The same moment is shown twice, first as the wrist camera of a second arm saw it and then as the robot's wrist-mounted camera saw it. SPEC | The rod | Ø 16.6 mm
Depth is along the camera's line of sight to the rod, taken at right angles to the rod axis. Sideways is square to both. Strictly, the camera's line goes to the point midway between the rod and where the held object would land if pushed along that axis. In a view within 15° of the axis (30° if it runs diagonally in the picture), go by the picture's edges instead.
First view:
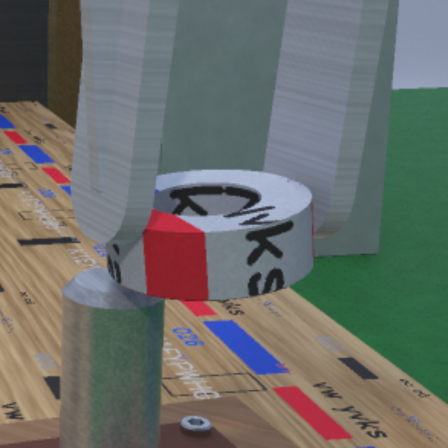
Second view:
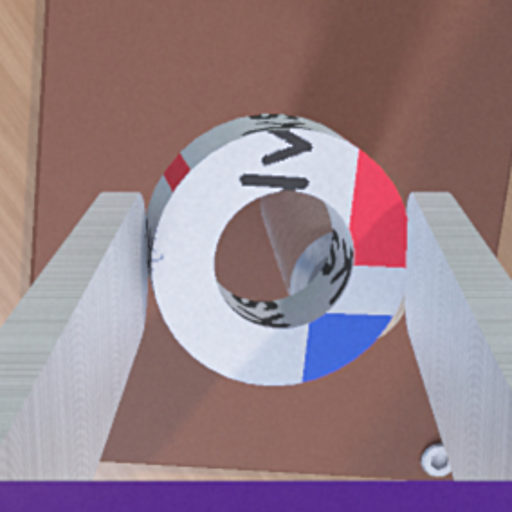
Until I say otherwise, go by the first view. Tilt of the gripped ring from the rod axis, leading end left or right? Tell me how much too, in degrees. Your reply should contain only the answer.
Right, 6 deg
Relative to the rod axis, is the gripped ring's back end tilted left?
Yes
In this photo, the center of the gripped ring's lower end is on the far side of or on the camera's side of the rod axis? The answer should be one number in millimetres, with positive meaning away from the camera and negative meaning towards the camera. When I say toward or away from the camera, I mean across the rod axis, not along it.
-1.1
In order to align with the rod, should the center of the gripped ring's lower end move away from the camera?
Yes
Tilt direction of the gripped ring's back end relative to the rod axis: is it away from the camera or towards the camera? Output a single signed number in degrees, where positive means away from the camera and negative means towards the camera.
-3
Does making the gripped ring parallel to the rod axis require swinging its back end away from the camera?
Yes
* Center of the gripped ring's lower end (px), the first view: [208, 263]
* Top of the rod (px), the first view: [113, 279]
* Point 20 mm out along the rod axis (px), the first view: [117, 160]
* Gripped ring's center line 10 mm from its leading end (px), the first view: [204, 203]
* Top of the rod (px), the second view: [352, 292]
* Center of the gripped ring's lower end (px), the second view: [267, 237]
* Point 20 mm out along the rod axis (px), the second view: [378, 343]
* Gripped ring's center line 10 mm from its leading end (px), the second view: [283, 259]
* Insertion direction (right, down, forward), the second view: [-0.09, -0.28, 0.96]
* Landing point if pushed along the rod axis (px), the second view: [264, 229]
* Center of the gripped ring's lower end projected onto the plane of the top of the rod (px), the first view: [207, 287]
